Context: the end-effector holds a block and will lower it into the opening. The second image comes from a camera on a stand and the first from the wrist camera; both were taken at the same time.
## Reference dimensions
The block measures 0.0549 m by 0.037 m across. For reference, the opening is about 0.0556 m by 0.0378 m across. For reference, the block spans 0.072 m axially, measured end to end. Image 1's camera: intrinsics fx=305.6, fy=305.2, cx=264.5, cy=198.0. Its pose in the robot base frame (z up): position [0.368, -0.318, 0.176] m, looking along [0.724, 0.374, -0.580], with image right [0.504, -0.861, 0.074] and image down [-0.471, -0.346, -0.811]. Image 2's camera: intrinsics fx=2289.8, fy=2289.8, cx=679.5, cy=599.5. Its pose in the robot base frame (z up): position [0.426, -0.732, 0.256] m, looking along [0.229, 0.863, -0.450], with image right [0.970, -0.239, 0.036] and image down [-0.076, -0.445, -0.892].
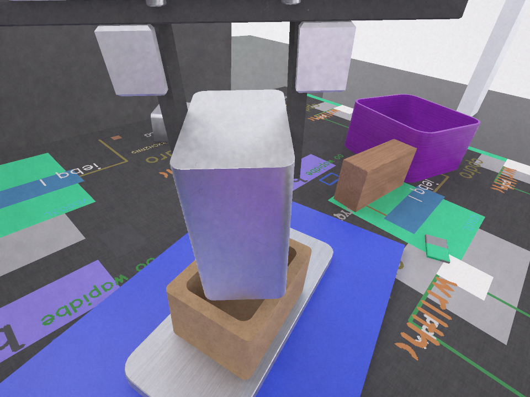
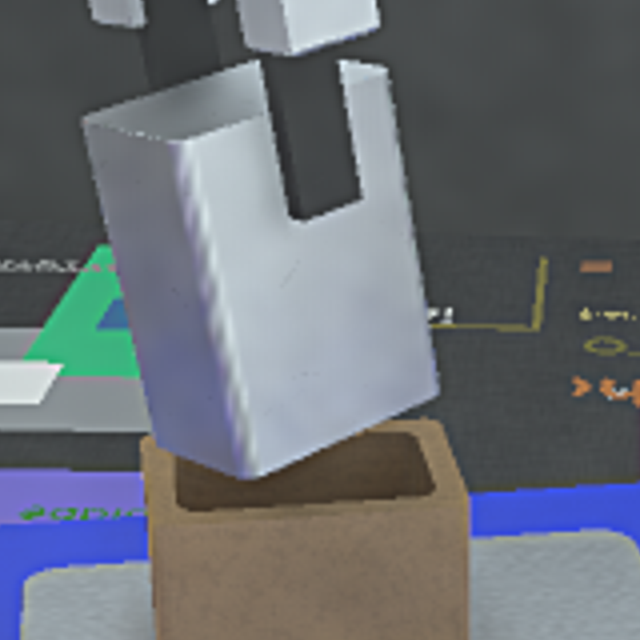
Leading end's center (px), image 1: x=246, y=250
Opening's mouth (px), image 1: x=245, y=267
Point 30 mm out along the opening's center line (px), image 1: x=247, y=224
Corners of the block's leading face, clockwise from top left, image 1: x=215, y=213, x=279, y=211, x=286, y=298, x=203, y=300
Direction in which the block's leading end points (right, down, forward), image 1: [0.01, 0.74, 0.67]
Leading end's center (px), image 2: x=299, y=417
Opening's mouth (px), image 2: x=301, y=469
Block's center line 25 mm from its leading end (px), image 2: x=278, y=310
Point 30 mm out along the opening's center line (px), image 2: x=296, y=342
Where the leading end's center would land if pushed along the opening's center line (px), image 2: x=301, y=469
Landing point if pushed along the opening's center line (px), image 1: x=245, y=267
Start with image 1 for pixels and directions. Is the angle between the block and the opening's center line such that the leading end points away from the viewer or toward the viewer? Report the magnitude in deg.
7° away
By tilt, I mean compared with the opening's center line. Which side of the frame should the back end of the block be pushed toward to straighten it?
Right
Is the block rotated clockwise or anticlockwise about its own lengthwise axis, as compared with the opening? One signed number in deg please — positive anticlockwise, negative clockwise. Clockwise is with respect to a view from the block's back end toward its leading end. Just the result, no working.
32
